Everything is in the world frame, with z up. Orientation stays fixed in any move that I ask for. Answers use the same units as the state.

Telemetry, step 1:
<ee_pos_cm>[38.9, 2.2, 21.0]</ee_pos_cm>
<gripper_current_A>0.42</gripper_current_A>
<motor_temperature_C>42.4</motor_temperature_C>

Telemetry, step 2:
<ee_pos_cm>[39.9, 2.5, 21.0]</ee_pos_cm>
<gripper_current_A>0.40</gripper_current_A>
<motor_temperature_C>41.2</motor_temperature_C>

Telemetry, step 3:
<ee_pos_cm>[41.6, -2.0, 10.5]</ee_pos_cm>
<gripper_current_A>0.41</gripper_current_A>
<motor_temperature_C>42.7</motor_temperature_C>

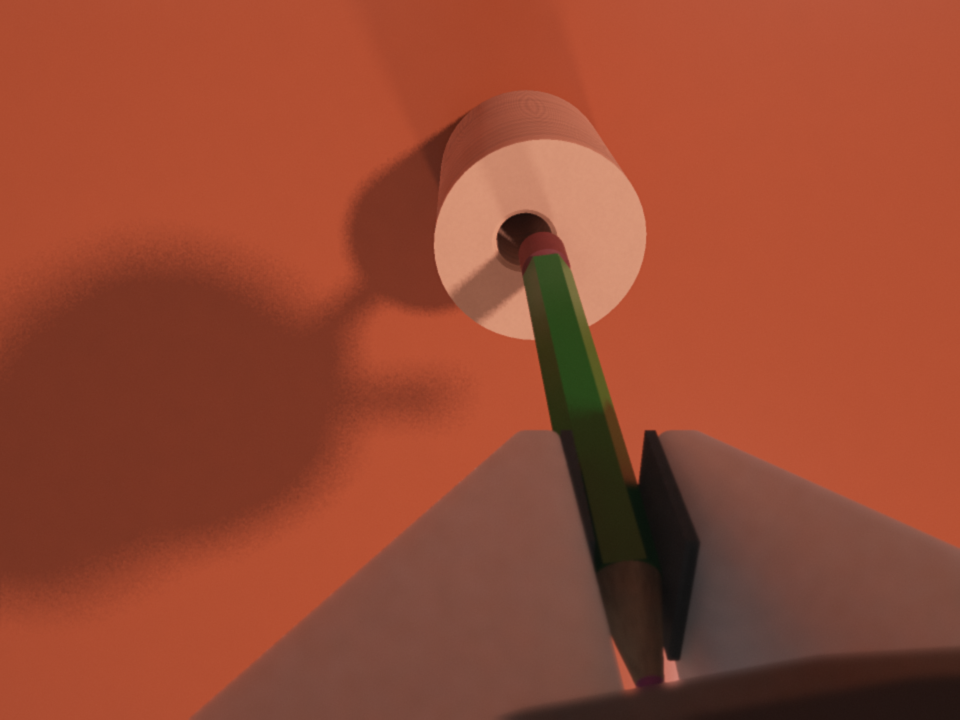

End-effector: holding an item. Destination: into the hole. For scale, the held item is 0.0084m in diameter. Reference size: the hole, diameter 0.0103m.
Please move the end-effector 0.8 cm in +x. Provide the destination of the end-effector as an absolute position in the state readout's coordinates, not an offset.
[42.4, -2.0, 10.5]
